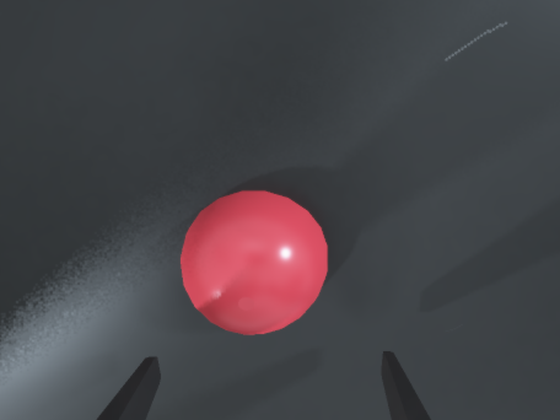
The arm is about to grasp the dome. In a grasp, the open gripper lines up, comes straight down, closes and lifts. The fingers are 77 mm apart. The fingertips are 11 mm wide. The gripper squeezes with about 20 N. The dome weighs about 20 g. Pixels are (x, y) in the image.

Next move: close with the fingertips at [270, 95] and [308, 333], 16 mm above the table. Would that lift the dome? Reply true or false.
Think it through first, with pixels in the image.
Way in: clear.
The fingers overlap it by 7 mm from their tips.
They meet a corner or a slope.
That's too steep for friction to hold.
Answer: false
